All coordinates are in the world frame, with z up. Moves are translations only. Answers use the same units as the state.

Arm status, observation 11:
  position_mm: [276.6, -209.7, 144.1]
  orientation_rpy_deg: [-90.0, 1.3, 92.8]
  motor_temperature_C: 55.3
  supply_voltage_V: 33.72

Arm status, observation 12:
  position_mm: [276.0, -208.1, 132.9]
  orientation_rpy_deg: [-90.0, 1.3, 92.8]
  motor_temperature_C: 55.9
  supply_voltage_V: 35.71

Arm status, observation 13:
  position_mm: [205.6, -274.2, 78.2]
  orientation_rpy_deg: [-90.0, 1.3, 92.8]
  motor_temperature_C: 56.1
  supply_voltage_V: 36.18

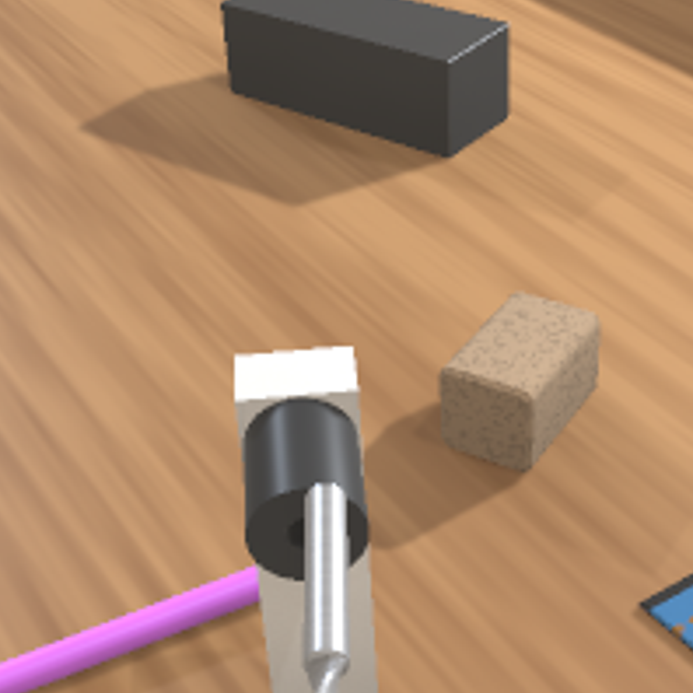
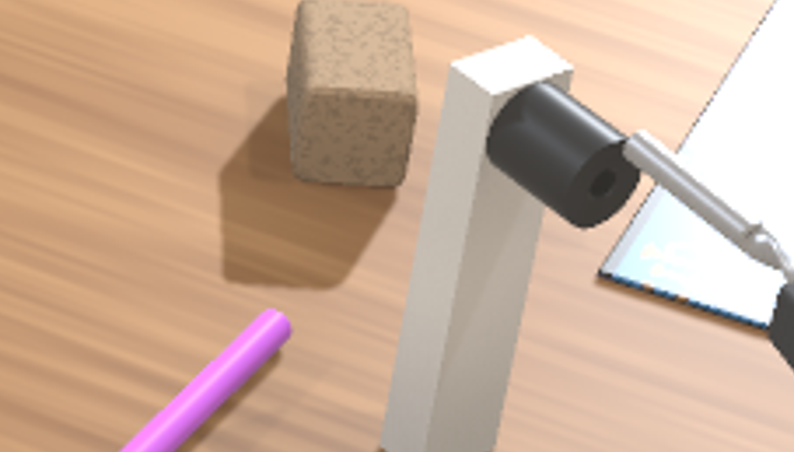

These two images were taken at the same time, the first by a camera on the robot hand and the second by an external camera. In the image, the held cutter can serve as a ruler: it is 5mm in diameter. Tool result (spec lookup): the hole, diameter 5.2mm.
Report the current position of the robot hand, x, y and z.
[205.6, -274.2, 78.2]

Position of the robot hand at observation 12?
[276.0, -208.1, 132.9]
